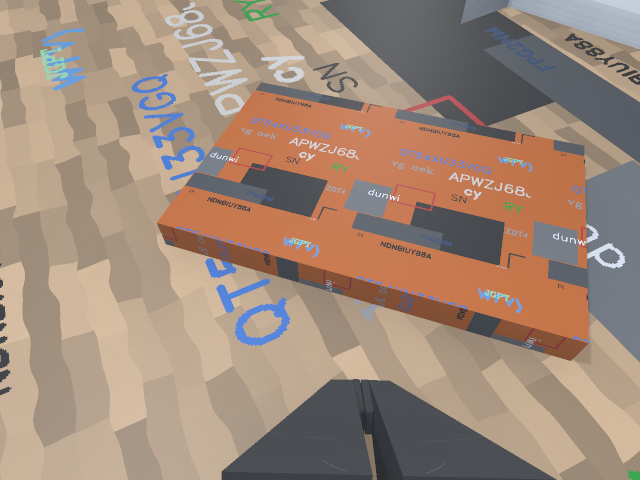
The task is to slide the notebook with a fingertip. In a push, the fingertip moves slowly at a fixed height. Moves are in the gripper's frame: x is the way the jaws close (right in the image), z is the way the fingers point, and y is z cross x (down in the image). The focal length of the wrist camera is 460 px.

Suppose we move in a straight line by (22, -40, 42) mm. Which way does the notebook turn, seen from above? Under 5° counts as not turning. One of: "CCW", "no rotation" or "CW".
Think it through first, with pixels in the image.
The push goes from (359, 389) to (414, 238).
In the image, it goes mostly up.
The center of mass is at (383, 192).
The push's line passes right of the center of mass.
Pushing up, right of the center of mass, turns it counterclockwise.
Answer: CCW

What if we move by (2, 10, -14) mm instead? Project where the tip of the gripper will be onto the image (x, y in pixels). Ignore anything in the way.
(371, 447)

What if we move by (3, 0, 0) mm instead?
(368, 389)
